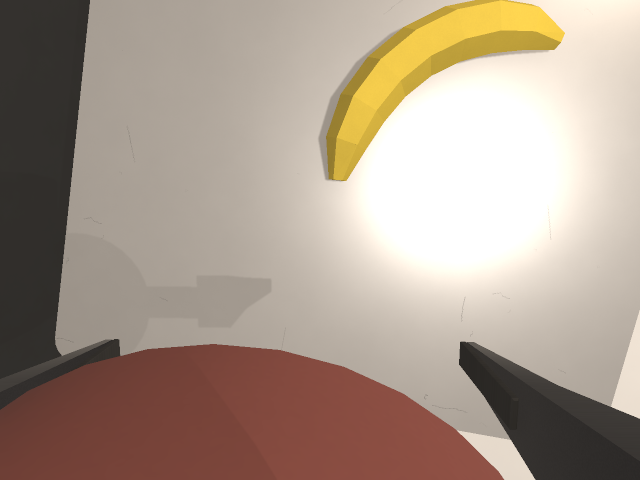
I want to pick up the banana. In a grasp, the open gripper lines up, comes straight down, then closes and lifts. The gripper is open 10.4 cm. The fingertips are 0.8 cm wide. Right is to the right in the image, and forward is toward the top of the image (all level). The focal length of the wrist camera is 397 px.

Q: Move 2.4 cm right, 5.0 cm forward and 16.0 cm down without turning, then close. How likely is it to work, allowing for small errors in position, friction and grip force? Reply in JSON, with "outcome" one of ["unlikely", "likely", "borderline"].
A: {"outcome": "unlikely"}

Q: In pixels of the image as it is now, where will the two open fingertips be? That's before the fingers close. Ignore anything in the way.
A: [268, 188] and [418, 188]
